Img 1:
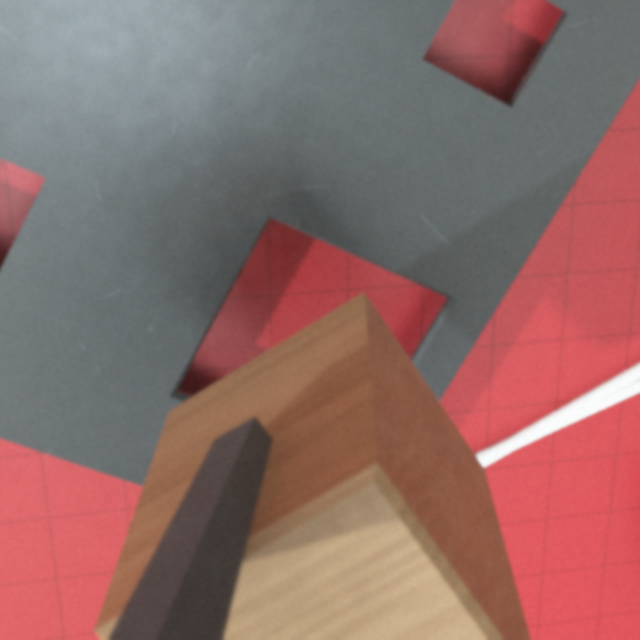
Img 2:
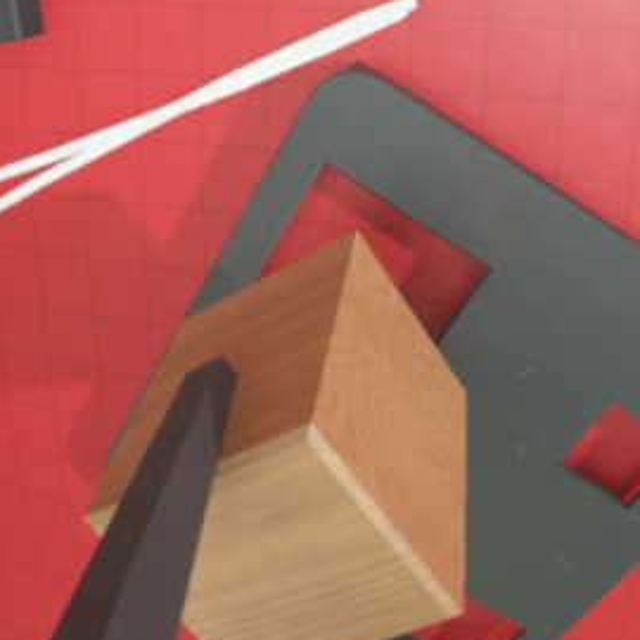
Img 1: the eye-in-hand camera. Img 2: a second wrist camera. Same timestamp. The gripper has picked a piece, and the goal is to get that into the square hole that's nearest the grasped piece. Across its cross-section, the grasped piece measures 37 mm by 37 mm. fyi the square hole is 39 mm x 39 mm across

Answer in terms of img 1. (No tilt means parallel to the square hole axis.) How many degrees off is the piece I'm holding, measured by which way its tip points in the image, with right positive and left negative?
7°
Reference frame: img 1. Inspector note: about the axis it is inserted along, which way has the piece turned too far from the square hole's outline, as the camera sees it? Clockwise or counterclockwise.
clockwise
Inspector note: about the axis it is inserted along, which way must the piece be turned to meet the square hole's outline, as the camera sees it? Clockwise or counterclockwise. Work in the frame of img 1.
counterclockwise
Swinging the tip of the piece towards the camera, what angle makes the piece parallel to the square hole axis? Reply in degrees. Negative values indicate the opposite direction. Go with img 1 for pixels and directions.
+7
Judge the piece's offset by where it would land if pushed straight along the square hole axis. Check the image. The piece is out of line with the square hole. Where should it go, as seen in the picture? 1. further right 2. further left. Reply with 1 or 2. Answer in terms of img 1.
1
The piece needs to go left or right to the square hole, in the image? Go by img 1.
Right
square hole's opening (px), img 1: [315, 347]
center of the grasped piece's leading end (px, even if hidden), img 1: [329, 436]
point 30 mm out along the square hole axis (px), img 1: [339, 433]
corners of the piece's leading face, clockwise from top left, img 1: [180, 409], [361, 298], [473, 462], [299, 564]
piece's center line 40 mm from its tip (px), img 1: [327, 587]
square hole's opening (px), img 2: [357, 290]
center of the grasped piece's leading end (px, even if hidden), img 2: [324, 354]
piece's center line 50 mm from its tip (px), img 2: [277, 548]
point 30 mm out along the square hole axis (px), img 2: [316, 353]
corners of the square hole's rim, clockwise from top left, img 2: [323, 164], [486, 270], [388, 405], [238, 307]
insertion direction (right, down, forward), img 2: [0.26, -0.26, 0.93]
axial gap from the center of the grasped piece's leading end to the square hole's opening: 30.4 mm
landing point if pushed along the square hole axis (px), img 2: [365, 290]
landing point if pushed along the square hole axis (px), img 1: [306, 348]
